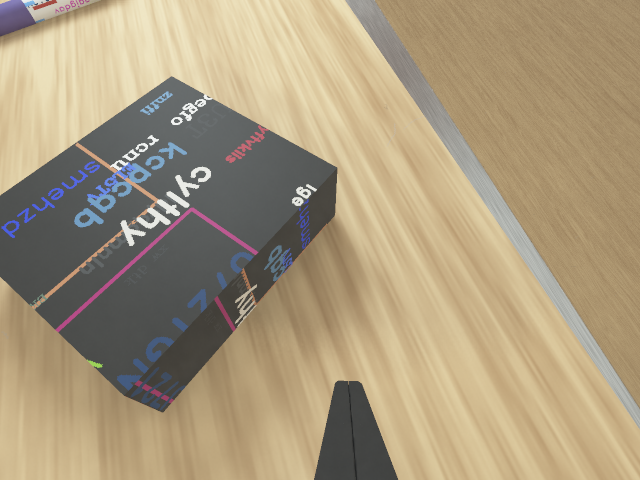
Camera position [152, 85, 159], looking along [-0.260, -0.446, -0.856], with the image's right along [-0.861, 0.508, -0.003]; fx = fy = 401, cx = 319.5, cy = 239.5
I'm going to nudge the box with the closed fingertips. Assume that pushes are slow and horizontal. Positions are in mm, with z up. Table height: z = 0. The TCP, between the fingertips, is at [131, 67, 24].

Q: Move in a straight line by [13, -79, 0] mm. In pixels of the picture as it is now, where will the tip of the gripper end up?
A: [215, 226]

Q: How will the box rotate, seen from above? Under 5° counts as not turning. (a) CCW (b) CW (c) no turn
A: a

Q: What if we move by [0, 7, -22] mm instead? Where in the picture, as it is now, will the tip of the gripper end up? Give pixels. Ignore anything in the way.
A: [354, 413]

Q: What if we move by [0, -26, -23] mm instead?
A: [310, 339]

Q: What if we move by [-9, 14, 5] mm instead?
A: [398, 408]

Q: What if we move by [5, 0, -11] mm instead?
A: [335, 398]

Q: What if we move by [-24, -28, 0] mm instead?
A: [361, 283]

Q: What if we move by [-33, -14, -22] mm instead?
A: [395, 321]

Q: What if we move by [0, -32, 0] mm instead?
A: [301, 305]
